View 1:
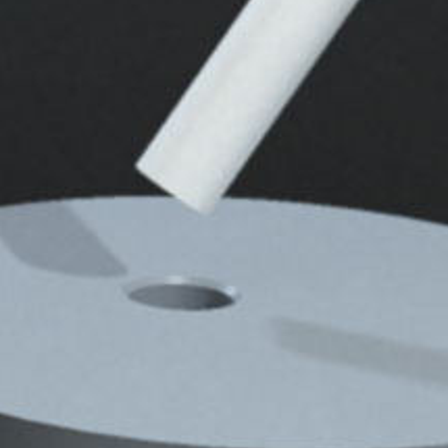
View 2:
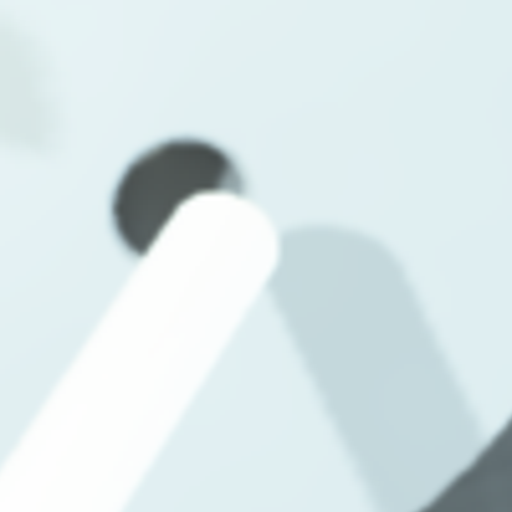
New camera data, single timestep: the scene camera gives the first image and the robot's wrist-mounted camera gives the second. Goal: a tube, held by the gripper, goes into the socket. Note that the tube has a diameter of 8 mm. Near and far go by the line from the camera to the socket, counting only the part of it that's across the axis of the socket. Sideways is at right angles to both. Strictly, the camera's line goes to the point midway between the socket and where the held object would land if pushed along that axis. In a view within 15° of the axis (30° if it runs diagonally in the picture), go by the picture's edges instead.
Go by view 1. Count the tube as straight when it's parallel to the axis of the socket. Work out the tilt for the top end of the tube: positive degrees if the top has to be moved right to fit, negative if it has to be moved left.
-32°
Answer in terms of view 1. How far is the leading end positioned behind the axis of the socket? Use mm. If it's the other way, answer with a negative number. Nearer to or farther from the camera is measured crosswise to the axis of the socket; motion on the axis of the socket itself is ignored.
-0.1
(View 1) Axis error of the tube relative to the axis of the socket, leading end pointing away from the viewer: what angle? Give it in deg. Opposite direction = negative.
-11
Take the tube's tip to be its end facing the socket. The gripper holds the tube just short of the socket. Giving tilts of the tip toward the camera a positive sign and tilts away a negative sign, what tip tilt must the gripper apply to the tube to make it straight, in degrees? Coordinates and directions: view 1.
-11°
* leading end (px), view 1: [171, 190]
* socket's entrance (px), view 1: [181, 292]
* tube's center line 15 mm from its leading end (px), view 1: [266, 54]
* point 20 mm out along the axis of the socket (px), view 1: [193, 81]
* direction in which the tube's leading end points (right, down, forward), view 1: [-0.57, 0.81, 0.14]
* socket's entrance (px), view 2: [180, 205]
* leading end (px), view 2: [223, 241]
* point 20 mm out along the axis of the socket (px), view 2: [231, 294]
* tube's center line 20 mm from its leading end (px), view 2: [122, 396]
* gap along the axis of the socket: 9.7 mm
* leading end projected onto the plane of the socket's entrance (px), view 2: [198, 200]
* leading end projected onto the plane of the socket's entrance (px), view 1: [166, 292]
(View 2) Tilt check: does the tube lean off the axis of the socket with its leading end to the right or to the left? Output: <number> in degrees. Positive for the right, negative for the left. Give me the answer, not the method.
33
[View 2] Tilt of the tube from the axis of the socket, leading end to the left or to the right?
right
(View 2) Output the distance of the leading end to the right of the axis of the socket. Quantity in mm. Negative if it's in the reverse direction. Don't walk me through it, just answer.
1.3
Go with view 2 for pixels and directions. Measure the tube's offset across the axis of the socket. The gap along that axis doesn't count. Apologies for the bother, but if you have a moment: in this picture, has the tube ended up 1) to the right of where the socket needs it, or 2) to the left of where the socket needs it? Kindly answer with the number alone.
1
